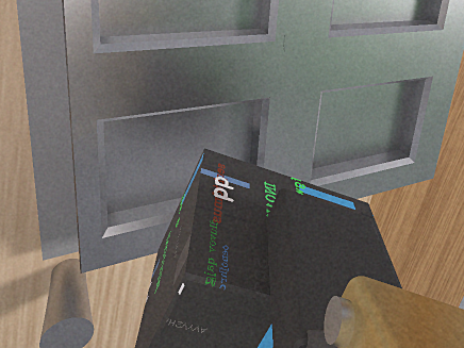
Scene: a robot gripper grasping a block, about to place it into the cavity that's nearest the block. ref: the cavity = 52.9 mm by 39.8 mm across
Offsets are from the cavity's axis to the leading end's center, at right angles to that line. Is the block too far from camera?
Yes
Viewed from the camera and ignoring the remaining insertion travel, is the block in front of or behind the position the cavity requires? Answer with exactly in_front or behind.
behind
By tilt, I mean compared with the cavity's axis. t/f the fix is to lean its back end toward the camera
false
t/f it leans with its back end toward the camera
true
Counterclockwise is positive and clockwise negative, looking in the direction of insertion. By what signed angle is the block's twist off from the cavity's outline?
-19°
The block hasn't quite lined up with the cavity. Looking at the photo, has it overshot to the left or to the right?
It has overshot to the right.
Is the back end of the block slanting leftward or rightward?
It slants leftward.
